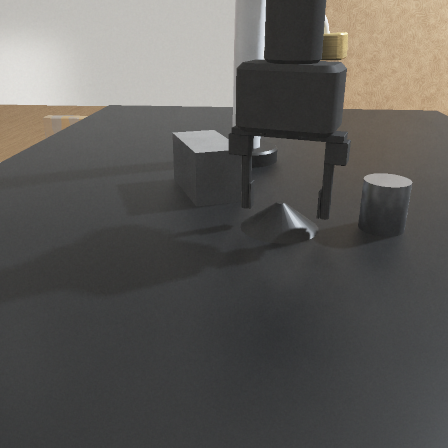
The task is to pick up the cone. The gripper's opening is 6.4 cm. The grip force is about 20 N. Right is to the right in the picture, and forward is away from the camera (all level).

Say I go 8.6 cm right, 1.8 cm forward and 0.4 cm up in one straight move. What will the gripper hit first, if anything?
The cone
